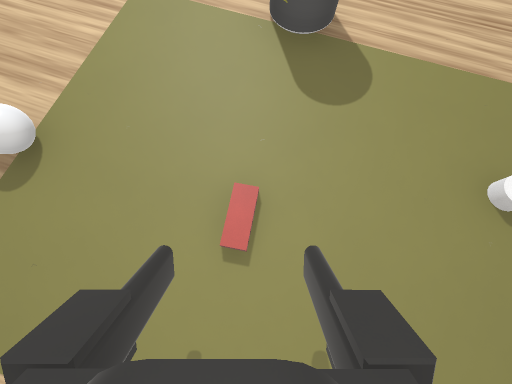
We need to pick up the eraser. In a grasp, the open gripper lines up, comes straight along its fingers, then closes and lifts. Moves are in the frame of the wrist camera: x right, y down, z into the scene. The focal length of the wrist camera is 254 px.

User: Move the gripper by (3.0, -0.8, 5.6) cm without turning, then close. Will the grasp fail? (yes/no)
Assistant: yes

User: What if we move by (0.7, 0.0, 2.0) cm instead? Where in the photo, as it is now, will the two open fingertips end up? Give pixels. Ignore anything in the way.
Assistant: (194, 254) and (308, 254)

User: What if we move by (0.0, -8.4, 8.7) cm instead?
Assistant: (204, 146) and (286, 146)

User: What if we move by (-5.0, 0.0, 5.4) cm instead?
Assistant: (133, 244) and (228, 244)

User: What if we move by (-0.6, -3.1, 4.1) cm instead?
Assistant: (184, 206) and (285, 206)

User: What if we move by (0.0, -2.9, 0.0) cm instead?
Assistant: (174, 212) and (303, 212)

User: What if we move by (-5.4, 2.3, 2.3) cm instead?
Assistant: (106, 286) and (217, 286)

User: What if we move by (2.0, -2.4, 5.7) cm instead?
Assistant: (221, 214) and (314, 214)
